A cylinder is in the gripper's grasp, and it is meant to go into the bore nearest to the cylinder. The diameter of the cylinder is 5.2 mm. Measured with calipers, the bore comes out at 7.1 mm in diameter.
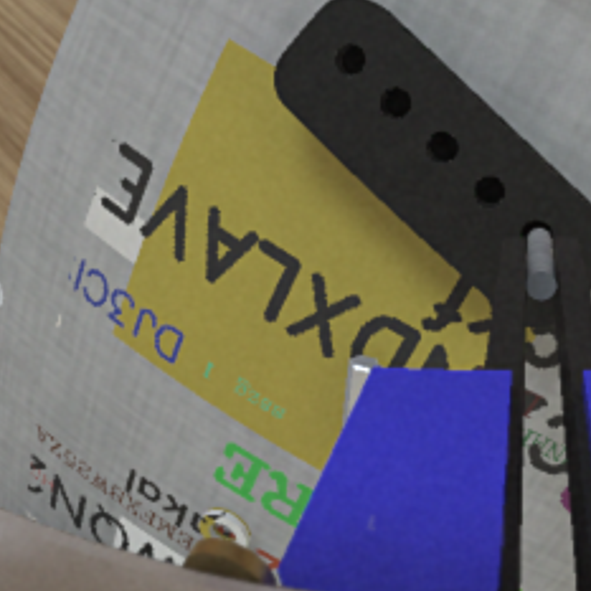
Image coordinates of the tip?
(539, 240)
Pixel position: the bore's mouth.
(536, 236)
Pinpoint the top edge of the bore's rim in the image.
(536, 220)
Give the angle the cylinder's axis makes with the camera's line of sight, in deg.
14 degrees
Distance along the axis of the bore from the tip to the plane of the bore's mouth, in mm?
Can't tell exactly when looking along the axis: roughly 0 to 13 mm. A look from the side would help.
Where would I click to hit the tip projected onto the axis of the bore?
(536, 239)
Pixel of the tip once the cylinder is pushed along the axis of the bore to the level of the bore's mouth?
(539, 236)
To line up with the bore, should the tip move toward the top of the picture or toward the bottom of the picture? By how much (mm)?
Up, 0.1 mm
